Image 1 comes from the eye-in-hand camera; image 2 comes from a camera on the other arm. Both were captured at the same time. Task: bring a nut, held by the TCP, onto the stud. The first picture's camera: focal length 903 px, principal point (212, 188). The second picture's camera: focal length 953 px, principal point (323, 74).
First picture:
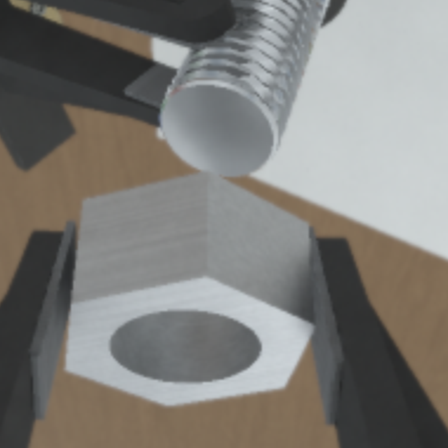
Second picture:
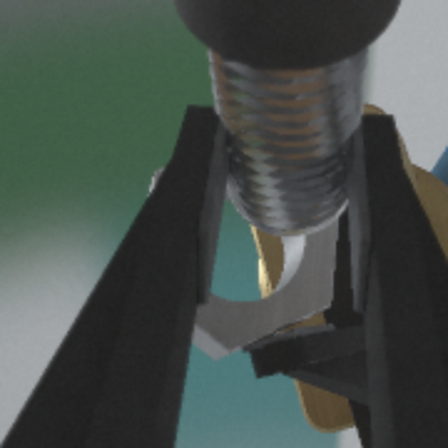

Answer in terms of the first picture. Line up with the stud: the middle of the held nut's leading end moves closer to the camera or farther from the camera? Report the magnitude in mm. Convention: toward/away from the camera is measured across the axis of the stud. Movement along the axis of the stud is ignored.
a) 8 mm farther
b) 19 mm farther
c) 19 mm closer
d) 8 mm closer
d
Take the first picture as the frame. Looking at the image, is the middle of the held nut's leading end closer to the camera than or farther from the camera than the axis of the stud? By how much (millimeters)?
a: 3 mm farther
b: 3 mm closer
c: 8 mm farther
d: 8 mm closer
c
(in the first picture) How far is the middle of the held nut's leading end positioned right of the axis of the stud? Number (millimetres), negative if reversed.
3
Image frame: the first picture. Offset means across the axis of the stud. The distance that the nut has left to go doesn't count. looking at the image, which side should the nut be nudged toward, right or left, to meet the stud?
left
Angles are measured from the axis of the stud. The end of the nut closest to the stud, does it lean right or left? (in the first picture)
It leans left.
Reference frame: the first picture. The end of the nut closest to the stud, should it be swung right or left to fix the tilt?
It should be swung right.
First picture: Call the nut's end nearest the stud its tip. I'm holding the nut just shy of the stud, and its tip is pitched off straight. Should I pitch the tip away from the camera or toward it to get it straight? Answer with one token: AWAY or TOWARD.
AWAY
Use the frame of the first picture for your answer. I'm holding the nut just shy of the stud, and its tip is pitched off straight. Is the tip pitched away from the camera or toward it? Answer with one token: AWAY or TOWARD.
TOWARD
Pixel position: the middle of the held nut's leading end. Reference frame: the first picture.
(188, 246)
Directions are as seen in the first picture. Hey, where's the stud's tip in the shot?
(216, 132)
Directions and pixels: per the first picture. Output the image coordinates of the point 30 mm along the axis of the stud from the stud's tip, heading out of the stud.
(156, 271)
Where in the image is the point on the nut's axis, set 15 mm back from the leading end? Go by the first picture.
(185, 336)
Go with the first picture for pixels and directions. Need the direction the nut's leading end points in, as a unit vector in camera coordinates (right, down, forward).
[0.00, -0.78, 0.62]
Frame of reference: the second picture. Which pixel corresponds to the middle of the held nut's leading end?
(243, 237)
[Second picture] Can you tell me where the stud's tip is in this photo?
(290, 180)
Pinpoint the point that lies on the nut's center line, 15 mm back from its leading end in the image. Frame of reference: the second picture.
(230, 254)
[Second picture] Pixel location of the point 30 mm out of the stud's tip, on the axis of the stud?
(291, 258)
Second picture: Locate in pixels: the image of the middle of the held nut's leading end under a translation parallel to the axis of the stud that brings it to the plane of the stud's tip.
(237, 190)
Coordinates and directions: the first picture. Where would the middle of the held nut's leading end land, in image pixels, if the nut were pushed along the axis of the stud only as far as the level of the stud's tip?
(219, 171)
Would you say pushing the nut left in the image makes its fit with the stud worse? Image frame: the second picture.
Yes
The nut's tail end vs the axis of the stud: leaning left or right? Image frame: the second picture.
Left
